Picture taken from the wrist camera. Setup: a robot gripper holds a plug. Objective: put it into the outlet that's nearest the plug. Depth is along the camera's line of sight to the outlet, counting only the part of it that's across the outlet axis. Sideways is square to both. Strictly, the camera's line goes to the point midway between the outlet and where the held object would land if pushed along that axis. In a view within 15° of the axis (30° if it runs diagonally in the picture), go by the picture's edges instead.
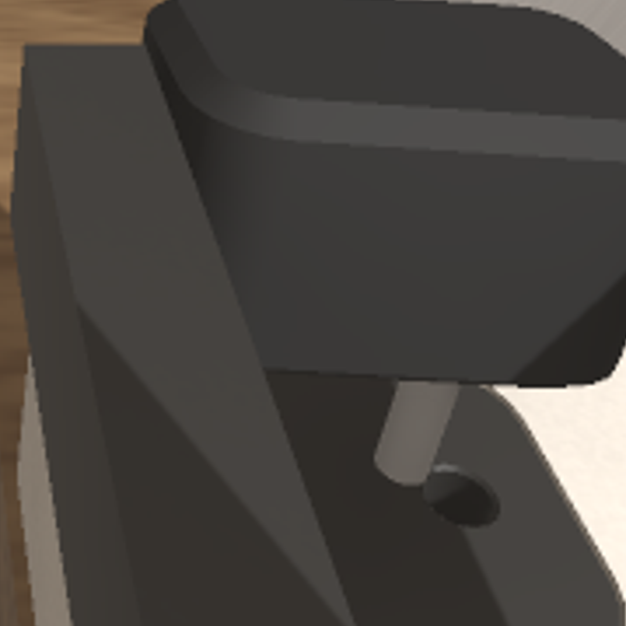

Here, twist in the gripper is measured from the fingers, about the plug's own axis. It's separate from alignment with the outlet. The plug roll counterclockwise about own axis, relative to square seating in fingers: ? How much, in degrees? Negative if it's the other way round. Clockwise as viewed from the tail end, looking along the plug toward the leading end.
0
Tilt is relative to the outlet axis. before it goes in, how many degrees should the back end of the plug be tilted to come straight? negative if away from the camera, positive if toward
+8°
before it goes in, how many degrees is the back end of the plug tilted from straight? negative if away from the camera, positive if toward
-8°
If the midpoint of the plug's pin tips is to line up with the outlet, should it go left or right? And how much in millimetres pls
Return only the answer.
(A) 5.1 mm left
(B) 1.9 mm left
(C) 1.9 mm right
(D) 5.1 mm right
D
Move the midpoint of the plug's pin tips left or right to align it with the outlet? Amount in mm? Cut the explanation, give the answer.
right, 5.1 mm
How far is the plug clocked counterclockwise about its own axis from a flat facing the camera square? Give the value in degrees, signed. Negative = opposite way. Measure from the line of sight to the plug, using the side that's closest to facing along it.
+28
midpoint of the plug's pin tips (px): [290, 464]
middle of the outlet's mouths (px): [349, 495]
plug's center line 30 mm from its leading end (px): [380, 165]
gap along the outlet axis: 2.9 mm
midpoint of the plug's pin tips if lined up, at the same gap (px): [356, 473]
